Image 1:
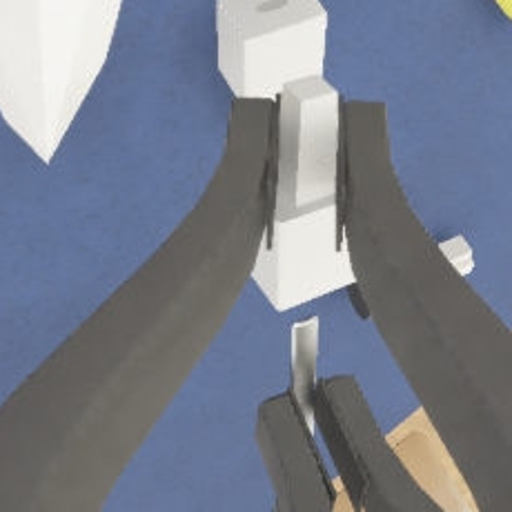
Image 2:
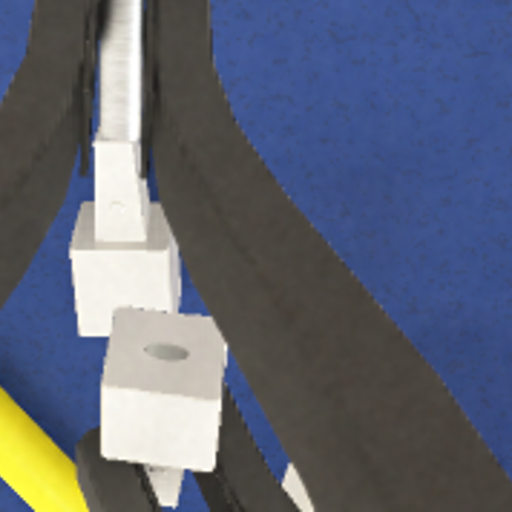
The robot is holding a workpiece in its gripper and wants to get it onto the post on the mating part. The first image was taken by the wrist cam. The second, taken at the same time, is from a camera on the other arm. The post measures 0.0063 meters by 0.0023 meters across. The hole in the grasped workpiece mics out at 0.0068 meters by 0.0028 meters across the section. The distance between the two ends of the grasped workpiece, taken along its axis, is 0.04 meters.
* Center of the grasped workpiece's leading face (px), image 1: (303, 271)
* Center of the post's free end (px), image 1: (305, 319)
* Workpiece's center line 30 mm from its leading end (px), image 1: (308, 136)
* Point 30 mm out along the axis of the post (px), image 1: (309, 206)
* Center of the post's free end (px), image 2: (119, 136)
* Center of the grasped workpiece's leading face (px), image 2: (166, 351)
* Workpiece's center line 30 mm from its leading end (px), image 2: (160, 455)
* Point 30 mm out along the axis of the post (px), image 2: (117, 260)
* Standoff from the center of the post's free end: 29.5 mm
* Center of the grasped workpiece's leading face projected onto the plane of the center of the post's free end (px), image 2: (173, 229)
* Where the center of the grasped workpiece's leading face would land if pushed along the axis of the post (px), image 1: (299, 386)

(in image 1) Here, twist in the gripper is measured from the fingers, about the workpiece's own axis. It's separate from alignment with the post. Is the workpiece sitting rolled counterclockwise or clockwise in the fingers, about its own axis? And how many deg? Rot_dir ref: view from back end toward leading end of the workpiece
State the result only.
Counterclockwise, 31°

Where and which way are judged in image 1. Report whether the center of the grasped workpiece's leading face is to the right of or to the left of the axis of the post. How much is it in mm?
Left, 0.7 mm

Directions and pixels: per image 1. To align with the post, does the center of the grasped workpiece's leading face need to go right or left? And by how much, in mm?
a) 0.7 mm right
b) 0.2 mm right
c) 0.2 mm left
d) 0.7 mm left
a

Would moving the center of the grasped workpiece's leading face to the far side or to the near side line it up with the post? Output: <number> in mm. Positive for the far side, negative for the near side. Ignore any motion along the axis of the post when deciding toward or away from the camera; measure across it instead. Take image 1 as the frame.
17.9

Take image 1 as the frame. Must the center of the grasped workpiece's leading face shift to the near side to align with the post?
No
